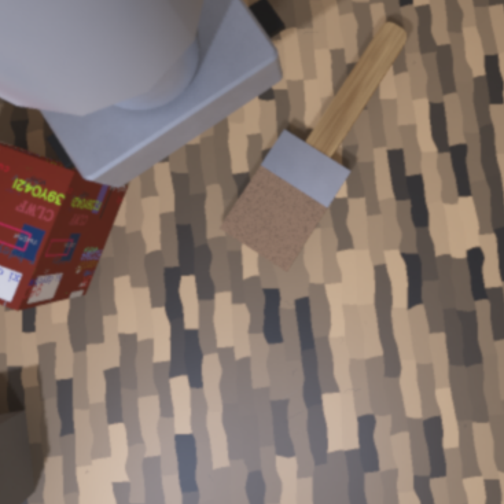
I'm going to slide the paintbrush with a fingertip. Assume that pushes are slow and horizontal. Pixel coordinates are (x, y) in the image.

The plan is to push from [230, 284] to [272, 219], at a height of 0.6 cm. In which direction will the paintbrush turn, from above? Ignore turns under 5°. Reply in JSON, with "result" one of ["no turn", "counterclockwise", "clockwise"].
{"result": "no turn"}
